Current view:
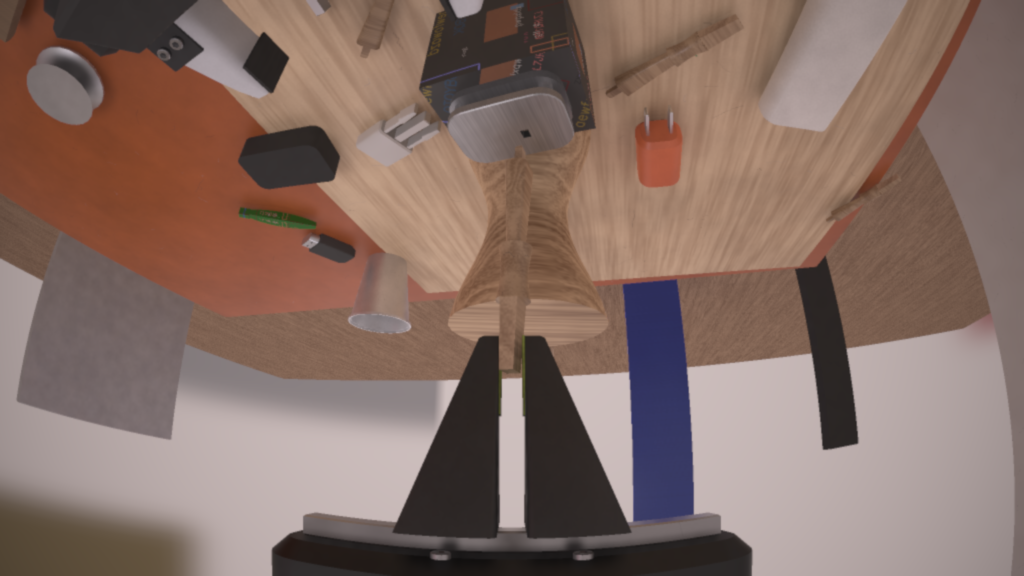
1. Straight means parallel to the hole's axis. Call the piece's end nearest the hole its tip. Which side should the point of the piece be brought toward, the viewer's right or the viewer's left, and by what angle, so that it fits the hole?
The viewer's left, 2°
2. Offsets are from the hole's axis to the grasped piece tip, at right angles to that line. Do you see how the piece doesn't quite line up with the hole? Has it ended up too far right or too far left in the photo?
It's ended up too far left.
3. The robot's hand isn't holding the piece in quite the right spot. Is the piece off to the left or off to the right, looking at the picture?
It's off to the left.
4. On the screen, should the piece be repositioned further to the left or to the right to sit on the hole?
It should be repositioned further to the right.
